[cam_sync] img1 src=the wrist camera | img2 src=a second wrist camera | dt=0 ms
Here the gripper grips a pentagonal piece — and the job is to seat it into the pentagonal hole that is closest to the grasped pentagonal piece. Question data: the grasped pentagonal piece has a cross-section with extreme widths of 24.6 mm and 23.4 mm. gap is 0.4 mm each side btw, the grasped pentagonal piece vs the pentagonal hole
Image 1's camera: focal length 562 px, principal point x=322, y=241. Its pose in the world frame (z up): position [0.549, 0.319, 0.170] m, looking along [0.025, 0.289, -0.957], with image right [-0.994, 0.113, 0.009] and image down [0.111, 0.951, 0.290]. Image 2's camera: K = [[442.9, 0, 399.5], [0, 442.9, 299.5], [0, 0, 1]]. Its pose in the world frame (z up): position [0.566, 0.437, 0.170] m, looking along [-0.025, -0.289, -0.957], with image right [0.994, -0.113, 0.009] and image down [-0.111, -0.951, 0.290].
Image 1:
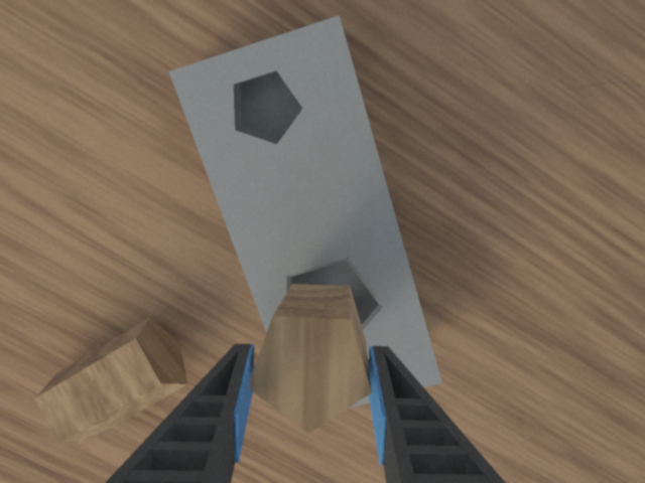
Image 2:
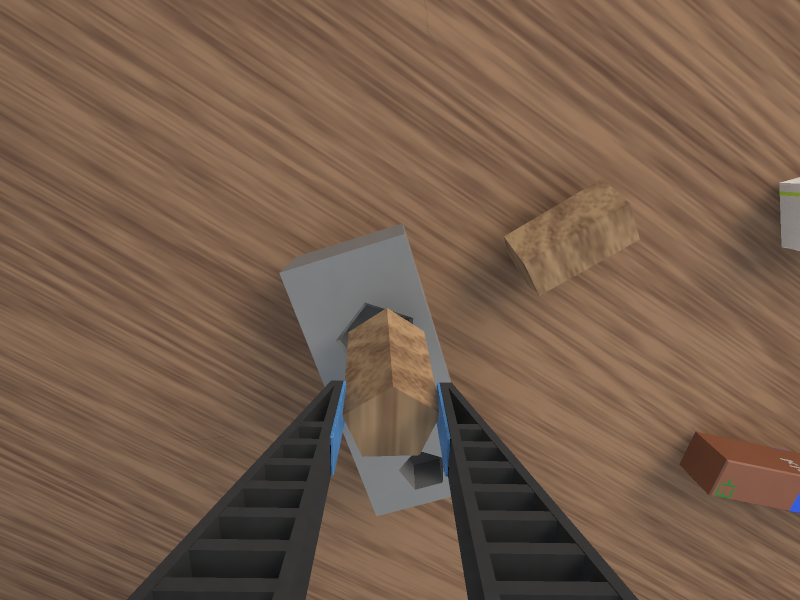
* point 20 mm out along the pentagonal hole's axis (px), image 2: x=375, y=366
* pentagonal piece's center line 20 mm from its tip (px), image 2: x=388, y=380
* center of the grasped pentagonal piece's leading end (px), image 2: x=386, y=342
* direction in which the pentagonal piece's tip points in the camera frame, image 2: [-0.06, -0.48, 0.88]
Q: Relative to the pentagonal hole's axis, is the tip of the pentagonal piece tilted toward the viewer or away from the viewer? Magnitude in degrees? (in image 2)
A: 11.4 degrees toward
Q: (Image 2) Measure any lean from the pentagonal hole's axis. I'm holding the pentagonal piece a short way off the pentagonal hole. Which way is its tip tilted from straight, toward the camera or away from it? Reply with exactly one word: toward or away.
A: toward
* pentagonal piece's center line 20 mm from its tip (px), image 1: x=315, y=344
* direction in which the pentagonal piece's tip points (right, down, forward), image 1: [0.05, -0.09, 0.99]
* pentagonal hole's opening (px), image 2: x=378, y=341
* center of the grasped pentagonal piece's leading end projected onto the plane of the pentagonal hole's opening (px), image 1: x=319, y=313
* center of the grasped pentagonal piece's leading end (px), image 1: x=319, y=324
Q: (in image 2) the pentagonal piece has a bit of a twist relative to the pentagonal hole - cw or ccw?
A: cw
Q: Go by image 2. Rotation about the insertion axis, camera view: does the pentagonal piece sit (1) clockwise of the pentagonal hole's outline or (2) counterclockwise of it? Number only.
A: 1
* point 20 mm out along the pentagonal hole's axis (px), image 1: x=332, y=338
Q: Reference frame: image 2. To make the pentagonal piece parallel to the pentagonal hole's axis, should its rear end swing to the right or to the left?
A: left
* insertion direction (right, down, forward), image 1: [-0.01, -0.29, 0.96]
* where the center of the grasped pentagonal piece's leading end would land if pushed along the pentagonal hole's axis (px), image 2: x=386, y=334
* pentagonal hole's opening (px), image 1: x=330, y=305
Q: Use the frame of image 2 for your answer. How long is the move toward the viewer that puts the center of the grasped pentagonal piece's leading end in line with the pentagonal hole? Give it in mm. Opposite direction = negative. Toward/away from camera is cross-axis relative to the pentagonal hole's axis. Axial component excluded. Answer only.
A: -2.7
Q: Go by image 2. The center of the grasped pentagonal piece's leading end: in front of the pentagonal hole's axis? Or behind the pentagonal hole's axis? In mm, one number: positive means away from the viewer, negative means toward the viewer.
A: -2.7
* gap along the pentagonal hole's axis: 6.7 mm
